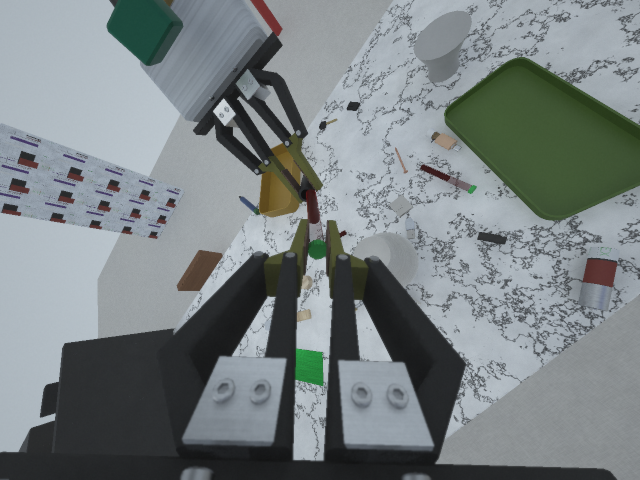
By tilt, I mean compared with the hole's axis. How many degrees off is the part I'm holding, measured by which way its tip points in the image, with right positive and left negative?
-6°
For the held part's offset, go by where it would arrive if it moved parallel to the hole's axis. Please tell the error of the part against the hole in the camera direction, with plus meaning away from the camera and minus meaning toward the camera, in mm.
-3.5 mm
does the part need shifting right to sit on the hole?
no
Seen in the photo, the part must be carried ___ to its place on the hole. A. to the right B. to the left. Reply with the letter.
B
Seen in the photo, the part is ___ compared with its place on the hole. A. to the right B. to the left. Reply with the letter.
A
